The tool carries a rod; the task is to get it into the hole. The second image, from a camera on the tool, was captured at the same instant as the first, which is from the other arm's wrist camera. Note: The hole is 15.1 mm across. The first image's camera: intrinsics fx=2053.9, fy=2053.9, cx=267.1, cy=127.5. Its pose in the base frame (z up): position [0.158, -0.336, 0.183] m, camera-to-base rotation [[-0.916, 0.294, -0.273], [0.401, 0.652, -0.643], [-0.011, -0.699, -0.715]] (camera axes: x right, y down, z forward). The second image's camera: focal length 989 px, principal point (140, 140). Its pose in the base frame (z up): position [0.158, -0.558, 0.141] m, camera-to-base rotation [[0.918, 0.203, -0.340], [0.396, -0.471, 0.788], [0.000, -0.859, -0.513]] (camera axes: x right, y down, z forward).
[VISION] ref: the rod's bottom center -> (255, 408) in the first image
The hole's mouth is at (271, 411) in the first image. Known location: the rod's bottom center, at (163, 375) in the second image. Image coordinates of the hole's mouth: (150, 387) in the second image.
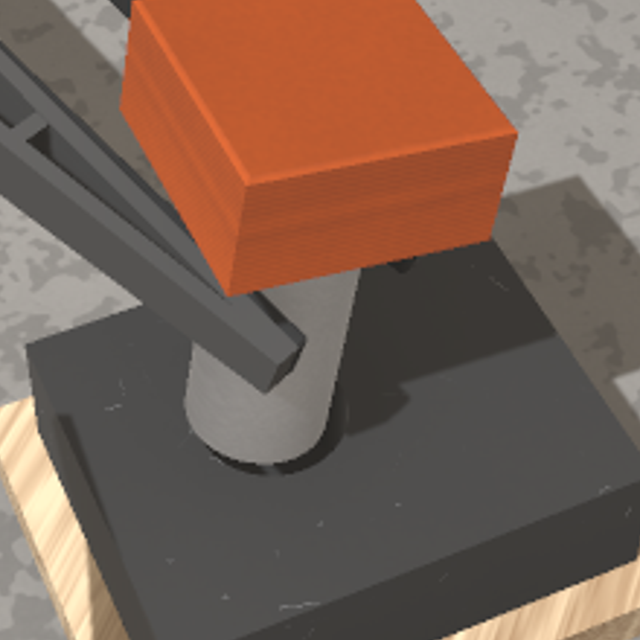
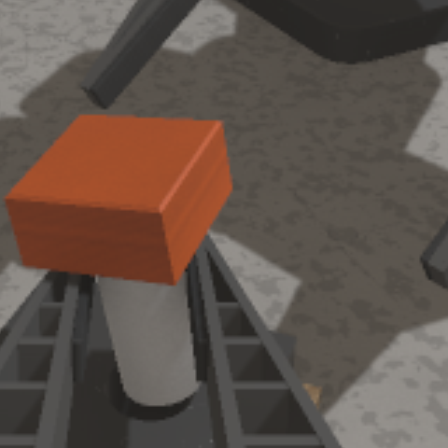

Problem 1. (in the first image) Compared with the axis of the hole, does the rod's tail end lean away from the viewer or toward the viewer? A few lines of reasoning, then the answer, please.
Bottom at (255, 408)
30 mm back along its center line: (300, 174)
If it were straight, that would be at (250, 197)
The difference has a component of 25.6 px away from the viewer
At about 8.55 px/mm, that's 25.6 / 8.55 = 3.0 mm
Its tail end leans asin(3.0 / 30) = 6° that way, so its bottom points toward the viewer
Answer: Away
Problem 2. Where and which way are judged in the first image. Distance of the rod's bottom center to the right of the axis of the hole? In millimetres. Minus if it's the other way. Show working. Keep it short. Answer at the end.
Bottom at (255, 408), hole at (271, 411)
Gap along the axis ≈ 2.6 mm
Pushed straight in, it lands at (256, 424)
Its miss has a component of 15.5 px to the left
Scale that way ≈ 10.3 px/mm
Offset = 15.5 / 10.3 = 1.5 mm
Answer: -1.5
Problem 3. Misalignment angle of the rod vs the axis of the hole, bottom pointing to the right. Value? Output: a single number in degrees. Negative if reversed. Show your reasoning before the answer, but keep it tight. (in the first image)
Bottom at (255, 408)
30 mm back along its center line: (300, 174)
If it were straight, that would be at (250, 197)
The difference has a component of 50.5 px to the right
At about 11.62 px/mm, that's 50.5 / 11.62 = 4.3 mm
Its tail end leans asin(4.3 / 30) = 8° that way, so its bottom points to the left
Answer: -8
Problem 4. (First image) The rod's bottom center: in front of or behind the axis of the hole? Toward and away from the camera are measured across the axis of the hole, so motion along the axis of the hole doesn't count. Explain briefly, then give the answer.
The first image: bottom at (255, 408), hole at (271, 411)
The second image: bottom at (163, 375), hole at (150, 387)
Let g be the gap along the axis, d the offset away from the first image's camera, and s the offset to the right in the first image
s ≈ -1.5 mm
In the first image it looks 0.3 mm out along the axis: 0.59 g + 0.8 d + 0.01 s = 0.3
In the second image it looks 1.8 mm out along the axis: 0.71 g - 0.5 d + 0.5 s = 1.8
Solving: g = 2.5 mm, d = -1.5 mm
Answer: In front
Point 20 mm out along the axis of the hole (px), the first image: (269, 278)
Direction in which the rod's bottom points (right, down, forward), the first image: [-0.13, 0.76, 0.63]
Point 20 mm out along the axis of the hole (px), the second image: (150, 294)
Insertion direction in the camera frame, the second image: [0.00, 0.86, 0.51]
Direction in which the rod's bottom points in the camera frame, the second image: [0.17, 0.86, 0.47]
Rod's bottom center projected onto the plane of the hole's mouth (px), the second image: (162, 387)
